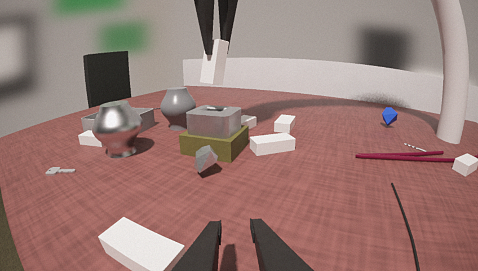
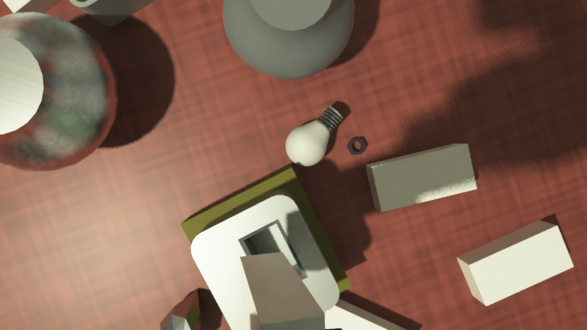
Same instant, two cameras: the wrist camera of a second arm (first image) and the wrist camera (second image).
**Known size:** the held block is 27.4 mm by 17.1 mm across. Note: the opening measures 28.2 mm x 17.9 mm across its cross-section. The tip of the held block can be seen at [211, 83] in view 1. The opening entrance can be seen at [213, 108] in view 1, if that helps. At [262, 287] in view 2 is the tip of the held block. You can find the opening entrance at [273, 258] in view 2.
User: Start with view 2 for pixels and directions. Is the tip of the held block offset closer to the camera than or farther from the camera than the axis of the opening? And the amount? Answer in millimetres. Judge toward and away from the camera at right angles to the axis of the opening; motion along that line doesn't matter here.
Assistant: farther, 2.0 mm
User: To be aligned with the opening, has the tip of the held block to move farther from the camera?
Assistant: no
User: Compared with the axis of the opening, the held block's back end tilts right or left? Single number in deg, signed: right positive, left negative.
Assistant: +10
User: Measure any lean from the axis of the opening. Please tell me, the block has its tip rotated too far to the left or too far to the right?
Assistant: Too far to the left.
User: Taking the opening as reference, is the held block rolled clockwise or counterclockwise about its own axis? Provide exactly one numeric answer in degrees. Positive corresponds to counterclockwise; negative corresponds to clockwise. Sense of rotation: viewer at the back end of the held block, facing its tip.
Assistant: -24
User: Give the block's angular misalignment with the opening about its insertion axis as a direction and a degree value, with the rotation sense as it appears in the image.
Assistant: clockwise 24 deg
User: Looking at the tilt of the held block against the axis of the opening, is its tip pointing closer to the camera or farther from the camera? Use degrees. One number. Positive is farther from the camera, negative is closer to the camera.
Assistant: -1
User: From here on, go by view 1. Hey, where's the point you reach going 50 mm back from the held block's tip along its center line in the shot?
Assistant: [216, 46]
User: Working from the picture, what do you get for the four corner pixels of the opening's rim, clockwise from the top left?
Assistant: [201, 109], [207, 107], [225, 108], [219, 111]
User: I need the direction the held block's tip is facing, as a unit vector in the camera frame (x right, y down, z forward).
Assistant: [-0.14, 0.96, 0.23]
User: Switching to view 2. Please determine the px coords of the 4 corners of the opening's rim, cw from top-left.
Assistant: [243, 241], [276, 224], [302, 275], [269, 292]
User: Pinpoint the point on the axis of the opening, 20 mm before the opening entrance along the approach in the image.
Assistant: [272, 271]
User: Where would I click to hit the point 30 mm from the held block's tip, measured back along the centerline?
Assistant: [276, 321]
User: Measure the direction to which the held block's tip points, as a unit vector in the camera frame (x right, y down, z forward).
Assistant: [-0.22, -0.07, 0.97]
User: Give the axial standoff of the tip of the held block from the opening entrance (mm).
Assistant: 35.2 mm
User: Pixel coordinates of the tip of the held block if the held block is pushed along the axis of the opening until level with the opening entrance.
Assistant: [265, 262]
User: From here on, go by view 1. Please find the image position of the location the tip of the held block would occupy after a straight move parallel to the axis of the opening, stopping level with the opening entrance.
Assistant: [211, 109]
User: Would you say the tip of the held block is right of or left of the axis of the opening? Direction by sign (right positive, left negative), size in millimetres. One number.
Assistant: -2.0
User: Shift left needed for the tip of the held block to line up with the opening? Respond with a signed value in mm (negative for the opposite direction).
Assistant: -2.0
